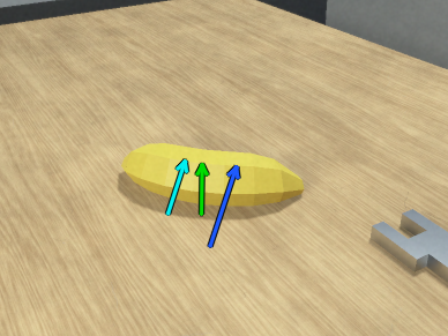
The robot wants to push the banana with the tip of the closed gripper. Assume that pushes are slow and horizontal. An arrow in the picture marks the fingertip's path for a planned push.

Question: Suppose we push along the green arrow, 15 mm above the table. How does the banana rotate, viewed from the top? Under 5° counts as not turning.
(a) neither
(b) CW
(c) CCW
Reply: a

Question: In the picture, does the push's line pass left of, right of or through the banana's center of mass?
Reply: Through it

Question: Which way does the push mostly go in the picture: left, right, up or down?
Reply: up

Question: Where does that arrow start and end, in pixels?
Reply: From (201, 214) to (202, 164)
